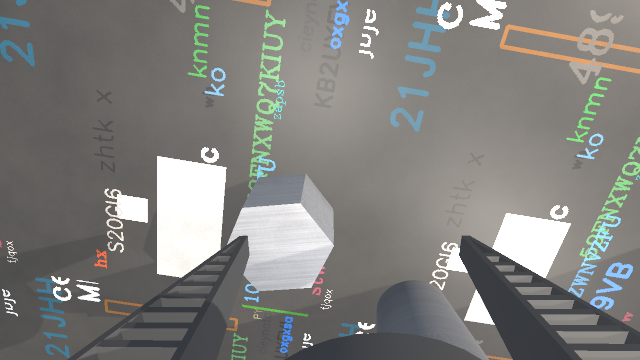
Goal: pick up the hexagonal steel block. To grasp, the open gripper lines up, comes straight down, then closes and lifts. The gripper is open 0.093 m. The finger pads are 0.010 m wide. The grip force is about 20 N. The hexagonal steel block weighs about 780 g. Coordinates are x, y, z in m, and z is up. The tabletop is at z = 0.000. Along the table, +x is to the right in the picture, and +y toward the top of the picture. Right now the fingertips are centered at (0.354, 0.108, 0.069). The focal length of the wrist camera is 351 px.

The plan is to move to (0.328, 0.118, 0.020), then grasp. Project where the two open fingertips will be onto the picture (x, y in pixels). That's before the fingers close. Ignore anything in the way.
(220, 184) and (385, 183)

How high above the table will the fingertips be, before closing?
0.020 m

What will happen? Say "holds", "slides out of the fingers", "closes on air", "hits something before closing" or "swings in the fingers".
slides out of the fingers

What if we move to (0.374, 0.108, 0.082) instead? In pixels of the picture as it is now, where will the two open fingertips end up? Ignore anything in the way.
(291, 262) and (522, 263)

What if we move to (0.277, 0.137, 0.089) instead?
(22, 203) and (274, 202)
